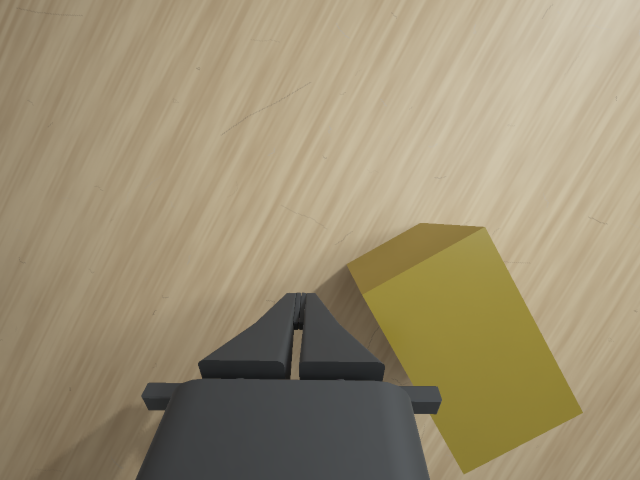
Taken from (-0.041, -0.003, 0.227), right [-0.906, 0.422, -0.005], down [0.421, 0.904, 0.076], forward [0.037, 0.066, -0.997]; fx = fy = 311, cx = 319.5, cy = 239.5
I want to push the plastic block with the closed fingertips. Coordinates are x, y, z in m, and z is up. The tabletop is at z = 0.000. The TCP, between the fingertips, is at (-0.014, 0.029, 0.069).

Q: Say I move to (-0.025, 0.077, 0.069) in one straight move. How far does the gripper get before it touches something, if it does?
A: All the way

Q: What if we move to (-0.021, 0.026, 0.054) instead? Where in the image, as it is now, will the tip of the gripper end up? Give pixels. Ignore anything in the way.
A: (312, 278)

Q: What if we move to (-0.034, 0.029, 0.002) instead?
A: (332, 260)
